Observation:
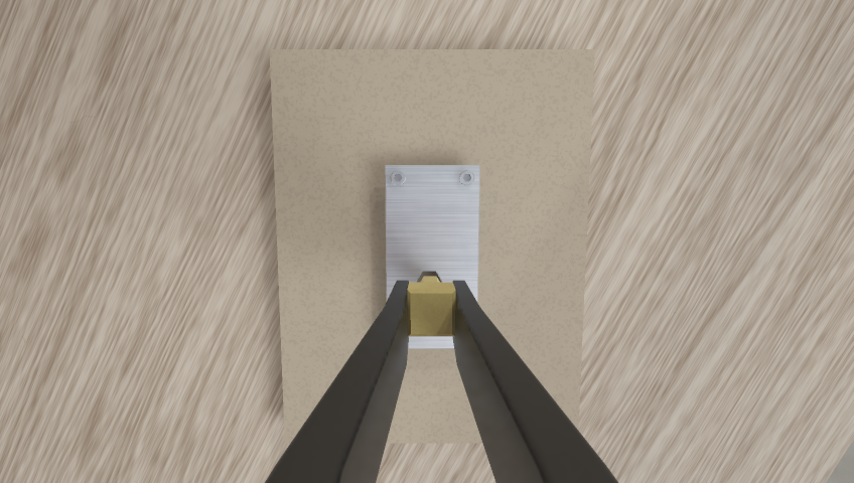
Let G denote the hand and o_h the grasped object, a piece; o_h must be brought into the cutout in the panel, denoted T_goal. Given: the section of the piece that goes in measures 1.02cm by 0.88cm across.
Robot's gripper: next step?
It's lined up and straight, so slide it straight in.
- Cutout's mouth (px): [429, 282]
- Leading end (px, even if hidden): [430, 286]
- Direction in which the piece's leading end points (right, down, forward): [0.01, -0.10, 0.99]
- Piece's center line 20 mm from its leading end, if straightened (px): [430, 296]
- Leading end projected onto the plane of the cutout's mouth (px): [429, 283]
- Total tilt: 0°
